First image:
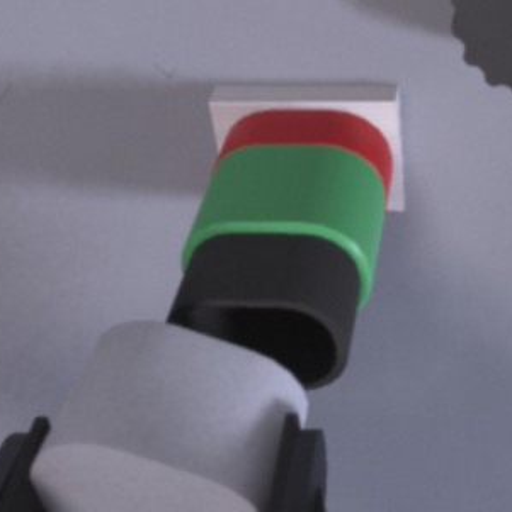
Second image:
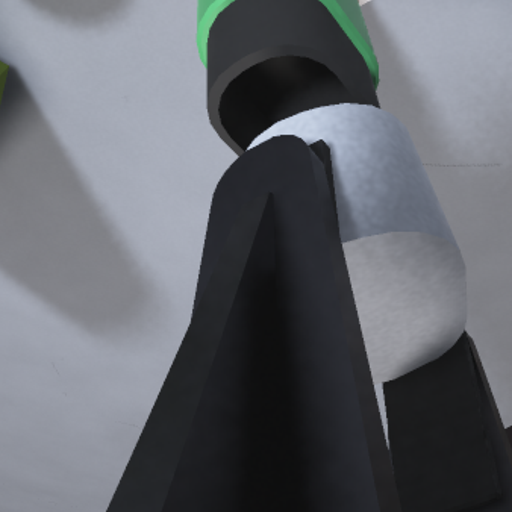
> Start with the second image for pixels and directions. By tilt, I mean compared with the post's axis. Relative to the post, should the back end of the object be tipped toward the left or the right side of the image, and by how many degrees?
Toward the left side, 5 degrees

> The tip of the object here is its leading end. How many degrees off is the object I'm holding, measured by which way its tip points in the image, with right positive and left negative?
-5°

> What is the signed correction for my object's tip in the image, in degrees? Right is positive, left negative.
5°

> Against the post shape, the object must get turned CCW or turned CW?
CCW

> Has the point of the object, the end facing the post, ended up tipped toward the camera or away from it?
Toward the camera

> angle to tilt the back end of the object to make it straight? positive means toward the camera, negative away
+3°

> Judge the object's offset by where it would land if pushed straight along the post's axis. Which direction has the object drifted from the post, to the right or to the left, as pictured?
It has drifted to the right.

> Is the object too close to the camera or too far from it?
Too far

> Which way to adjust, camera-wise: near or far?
Near.

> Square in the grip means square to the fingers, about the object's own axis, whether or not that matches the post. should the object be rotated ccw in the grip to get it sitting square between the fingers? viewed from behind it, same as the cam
yes

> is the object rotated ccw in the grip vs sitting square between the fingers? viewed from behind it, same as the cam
no
